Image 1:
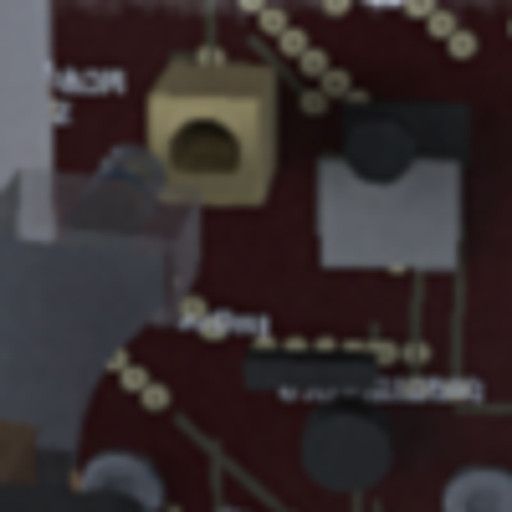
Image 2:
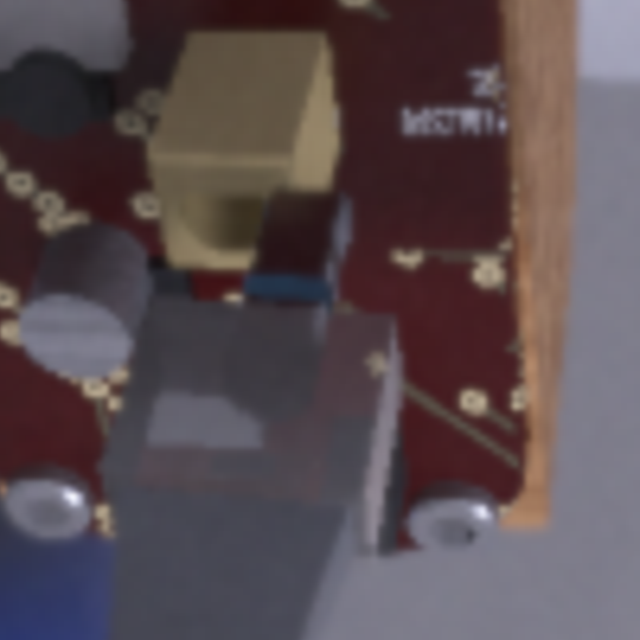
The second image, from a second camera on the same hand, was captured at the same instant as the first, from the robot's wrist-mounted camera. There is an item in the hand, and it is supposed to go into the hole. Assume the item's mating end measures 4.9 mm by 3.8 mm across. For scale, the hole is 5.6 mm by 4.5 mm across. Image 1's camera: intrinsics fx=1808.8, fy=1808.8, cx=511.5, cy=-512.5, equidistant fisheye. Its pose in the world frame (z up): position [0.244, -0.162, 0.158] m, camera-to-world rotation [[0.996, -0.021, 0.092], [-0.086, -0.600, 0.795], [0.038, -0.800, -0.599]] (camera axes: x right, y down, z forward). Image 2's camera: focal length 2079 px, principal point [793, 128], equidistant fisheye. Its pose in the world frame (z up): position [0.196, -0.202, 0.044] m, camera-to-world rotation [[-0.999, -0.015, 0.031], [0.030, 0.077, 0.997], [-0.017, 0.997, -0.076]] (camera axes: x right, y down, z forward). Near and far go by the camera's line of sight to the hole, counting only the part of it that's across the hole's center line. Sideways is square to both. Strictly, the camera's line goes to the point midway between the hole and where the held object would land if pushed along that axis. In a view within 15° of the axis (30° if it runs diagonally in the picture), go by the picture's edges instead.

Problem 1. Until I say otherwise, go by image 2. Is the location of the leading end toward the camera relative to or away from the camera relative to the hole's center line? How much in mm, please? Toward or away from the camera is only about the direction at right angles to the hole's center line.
Toward, 3 mm

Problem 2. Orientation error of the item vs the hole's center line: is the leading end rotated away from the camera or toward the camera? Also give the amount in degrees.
0.0°

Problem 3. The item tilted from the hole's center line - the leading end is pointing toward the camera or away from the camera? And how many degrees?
0.0°

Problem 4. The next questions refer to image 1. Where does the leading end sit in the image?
[134, 174]

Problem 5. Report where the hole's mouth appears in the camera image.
[204, 152]

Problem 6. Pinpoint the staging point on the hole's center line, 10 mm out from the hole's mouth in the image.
[186, 189]

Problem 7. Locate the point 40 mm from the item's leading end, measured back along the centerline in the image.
[16, 370]

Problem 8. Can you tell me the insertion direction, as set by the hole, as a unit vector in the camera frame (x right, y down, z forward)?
[-0.04, 0.10, 0.99]

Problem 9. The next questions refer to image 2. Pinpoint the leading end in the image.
[310, 207]

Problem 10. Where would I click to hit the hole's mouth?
[227, 217]

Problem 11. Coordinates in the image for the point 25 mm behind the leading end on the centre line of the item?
[229, 552]

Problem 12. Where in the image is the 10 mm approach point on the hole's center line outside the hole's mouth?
[192, 340]

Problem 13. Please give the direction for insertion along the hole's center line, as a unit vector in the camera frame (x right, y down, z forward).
[-0.02, -0.62, 0.79]

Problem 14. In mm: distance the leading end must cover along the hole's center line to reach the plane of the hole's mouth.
1 mm

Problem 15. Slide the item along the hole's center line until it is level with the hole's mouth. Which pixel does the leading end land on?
[313, 195]

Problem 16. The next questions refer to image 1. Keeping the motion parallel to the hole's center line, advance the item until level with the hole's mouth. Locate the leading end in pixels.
[136, 171]
